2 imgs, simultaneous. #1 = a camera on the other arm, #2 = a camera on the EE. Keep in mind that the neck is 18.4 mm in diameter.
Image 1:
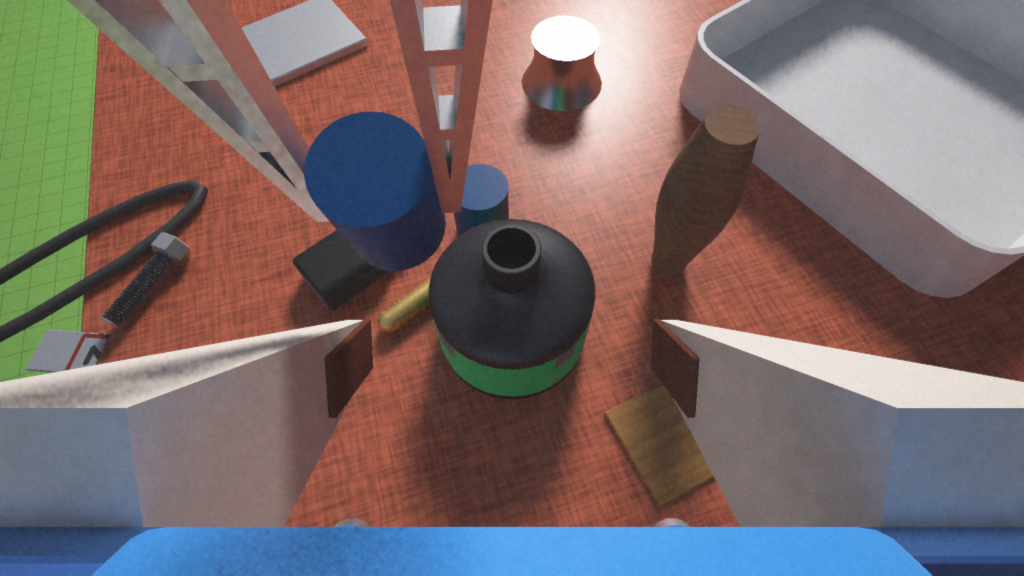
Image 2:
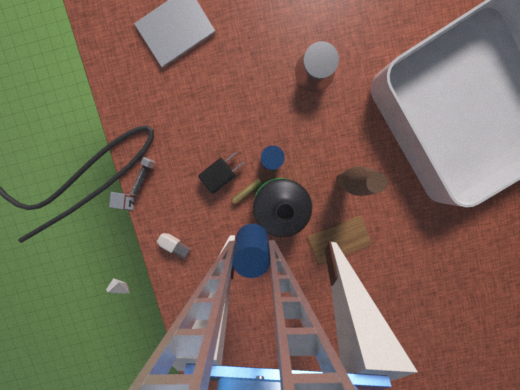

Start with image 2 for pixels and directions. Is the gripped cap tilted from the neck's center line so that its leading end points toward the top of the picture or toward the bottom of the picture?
Up
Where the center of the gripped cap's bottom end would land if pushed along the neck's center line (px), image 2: [253, 227]
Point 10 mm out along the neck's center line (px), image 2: [286, 214]
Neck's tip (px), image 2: [285, 212]
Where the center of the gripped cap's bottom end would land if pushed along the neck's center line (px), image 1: [418, 290]

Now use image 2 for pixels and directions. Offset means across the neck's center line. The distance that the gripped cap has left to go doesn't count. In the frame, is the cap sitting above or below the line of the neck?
Below

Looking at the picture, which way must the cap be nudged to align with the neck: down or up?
Up

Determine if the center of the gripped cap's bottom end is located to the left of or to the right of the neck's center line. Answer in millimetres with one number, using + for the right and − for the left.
-28.3

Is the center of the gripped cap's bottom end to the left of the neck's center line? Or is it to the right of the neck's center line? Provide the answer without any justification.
Left

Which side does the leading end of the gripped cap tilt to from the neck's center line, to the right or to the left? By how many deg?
Left, 1°
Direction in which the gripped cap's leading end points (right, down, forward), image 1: [-0.03, 0.24, 0.97]
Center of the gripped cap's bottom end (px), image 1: [397, 224]
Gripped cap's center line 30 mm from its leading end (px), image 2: [251, 262]
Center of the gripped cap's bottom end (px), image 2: [252, 237]
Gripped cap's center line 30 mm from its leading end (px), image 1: [368, 168]
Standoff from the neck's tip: 33.4 mm
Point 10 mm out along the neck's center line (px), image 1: [511, 229]
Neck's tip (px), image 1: [511, 247]
